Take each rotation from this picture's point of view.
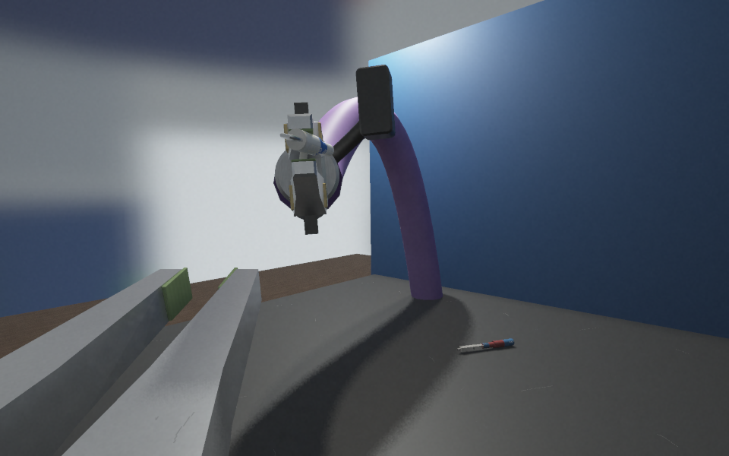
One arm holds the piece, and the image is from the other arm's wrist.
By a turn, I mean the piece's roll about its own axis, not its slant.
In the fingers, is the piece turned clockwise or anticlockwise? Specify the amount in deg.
clockwise, 16 deg
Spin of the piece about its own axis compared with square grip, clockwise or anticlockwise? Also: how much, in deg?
clockwise, 16 deg
